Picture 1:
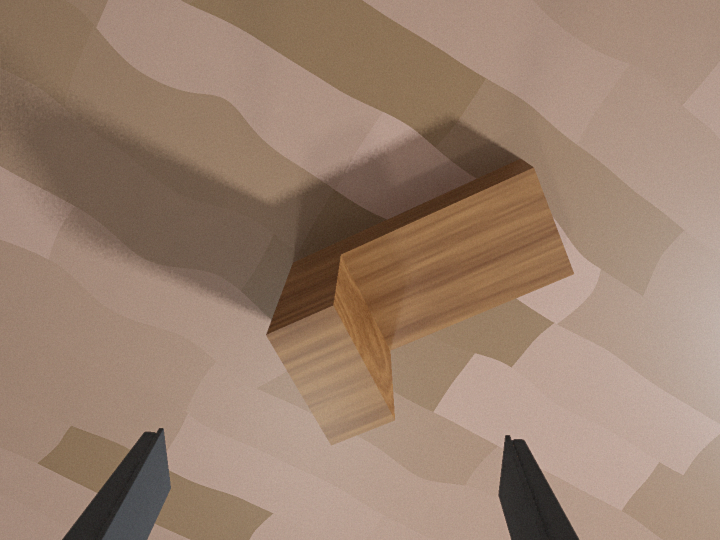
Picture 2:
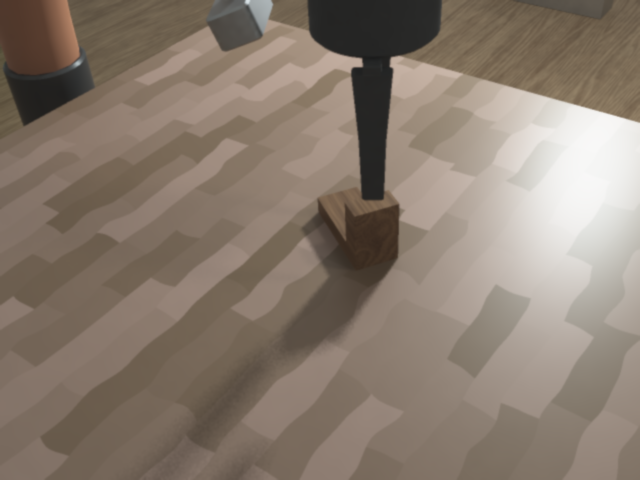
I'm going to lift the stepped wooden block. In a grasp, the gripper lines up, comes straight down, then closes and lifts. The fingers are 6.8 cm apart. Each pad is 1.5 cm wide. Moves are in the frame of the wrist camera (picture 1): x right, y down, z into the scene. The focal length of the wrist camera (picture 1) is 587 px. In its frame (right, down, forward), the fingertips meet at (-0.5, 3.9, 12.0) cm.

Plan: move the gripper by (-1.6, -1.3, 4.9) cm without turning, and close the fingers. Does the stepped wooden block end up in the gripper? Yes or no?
Yes
